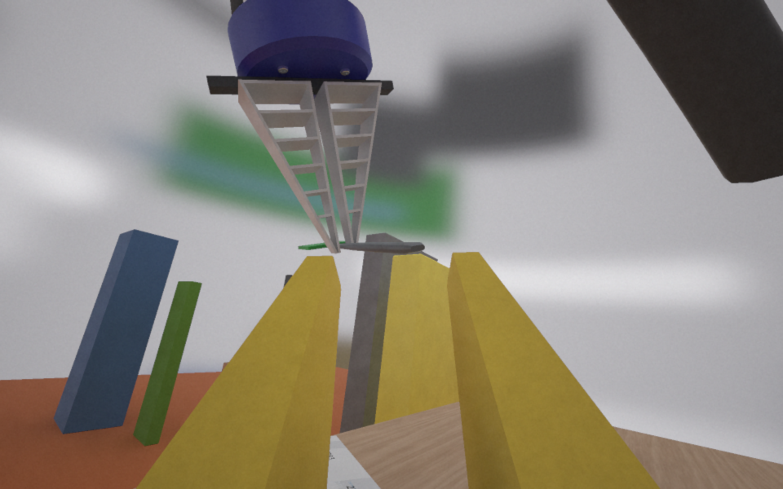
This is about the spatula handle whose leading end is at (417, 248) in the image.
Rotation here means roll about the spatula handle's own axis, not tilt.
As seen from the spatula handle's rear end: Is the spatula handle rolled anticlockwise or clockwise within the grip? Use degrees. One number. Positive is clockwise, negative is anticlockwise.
-4
